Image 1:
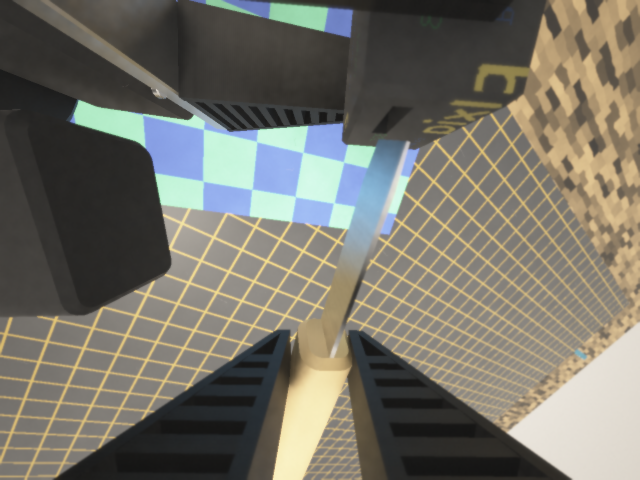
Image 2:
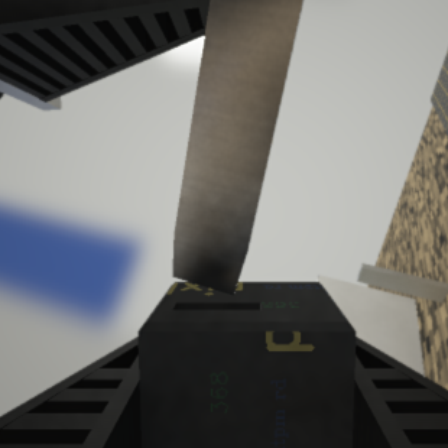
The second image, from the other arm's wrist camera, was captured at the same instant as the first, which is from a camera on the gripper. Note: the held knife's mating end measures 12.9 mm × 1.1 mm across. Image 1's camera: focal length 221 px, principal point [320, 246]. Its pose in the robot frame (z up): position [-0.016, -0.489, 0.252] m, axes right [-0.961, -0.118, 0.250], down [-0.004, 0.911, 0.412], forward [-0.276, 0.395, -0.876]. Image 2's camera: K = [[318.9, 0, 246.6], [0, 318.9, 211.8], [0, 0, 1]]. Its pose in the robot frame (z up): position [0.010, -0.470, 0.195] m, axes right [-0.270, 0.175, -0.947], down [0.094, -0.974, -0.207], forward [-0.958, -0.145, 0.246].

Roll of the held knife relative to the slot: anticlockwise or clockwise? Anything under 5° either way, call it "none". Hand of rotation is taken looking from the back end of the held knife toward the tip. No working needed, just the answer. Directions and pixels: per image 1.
clockwise
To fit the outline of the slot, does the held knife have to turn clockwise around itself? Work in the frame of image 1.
no
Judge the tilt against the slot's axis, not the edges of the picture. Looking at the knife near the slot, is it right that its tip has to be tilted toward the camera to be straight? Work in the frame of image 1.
No
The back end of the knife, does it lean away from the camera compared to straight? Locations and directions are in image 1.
Yes
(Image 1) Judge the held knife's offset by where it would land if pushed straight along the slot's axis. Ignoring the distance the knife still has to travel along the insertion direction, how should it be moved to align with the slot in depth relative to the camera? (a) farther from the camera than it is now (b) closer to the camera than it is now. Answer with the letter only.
a
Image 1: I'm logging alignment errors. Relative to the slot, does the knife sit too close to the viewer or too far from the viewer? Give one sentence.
It sits too close to the viewer.
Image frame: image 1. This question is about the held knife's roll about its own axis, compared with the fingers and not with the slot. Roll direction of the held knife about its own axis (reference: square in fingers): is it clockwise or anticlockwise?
clockwise
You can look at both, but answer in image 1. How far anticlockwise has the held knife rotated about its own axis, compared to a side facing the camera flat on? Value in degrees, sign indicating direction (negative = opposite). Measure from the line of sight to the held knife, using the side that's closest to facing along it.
-25
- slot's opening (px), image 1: [388, 122]
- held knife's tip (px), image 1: [392, 140]
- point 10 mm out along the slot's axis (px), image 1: [381, 178]
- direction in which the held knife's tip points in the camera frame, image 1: [0.23, -0.88, -0.42]
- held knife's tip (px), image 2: [202, 285]
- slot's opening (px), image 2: [217, 306]
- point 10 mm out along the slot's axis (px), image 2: [217, 249]
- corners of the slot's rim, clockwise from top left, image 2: [176, 302], [260, 302], [261, 310], [172, 310]
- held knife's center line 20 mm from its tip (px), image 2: [224, 172]
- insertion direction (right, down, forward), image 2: [0.00, 1.00, 0.10]
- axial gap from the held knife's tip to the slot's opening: 3.6 mm
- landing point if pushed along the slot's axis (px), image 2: [203, 305]
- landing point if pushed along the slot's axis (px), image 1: [395, 117]
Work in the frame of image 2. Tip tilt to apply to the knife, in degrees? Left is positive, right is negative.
-10°
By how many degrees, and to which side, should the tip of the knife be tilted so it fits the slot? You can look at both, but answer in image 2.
10° to the right
